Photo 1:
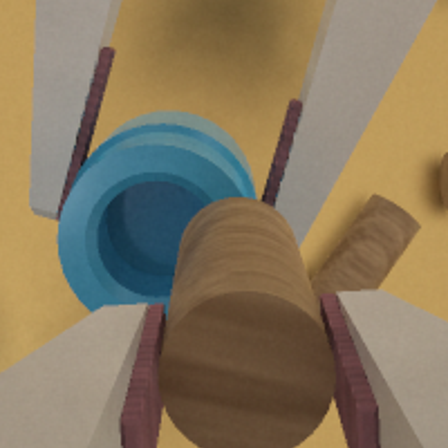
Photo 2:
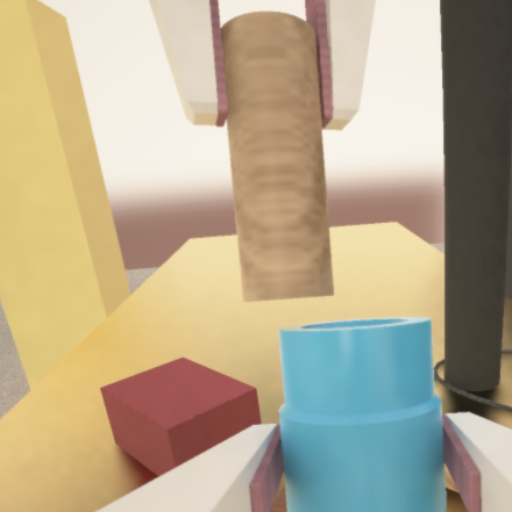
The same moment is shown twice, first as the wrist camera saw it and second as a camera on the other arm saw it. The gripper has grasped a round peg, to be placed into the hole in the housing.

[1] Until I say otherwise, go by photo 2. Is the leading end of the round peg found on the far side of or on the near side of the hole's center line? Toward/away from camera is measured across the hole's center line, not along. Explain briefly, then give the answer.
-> Photo 2: tip at (289, 298), hole at (354, 323)
Photo 1: tip at (238, 255), hole at (155, 242)
Let g be the gap along the axis, d the offset away from photo 2's camera, and s the offset to the right in photo 2
s ≈ -15.1 mm
In photo 2 it looks 6.8 mm out along the axis: 1.0 g + 0.06 d = 6.8
In photo 1 it looks -1.9 mm out along the axis: 0.25 g + 0.97 d + 0.08 s = -1.9
Solving: g = 7.0 mm, d = -2.5 mm
Answer: Near side
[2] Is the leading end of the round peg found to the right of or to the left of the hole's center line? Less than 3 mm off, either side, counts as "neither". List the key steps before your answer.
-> Tip at (289, 298), hole at (354, 323)
Gap along the axis ≈ 7.1 mm
Pushed straight in, it lands at (291, 328)
Its miss has a component of 62.9 px left
Scale that way ≈ 4.16 px/mm
Offset = 62.9 / 4.16 = 15.1 mm
Answer: Left
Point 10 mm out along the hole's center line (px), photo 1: (151, 255)
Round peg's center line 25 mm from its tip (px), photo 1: (241, 295)
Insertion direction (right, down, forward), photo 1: [0.02, -0.15, 0.99]
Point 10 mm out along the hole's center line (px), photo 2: (351, 282)
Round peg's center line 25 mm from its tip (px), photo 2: (280, 190)
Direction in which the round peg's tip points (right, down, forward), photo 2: [0.07, 0.99, 0.11]
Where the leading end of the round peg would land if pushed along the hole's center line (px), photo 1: (237, 245)
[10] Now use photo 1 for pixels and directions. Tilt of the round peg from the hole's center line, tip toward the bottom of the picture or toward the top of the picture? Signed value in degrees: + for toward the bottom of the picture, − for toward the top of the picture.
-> 0
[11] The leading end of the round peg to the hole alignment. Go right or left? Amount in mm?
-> 15.3 mm left
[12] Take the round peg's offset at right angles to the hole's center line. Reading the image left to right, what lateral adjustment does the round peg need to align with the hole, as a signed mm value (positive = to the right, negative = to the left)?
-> -15.3 mm
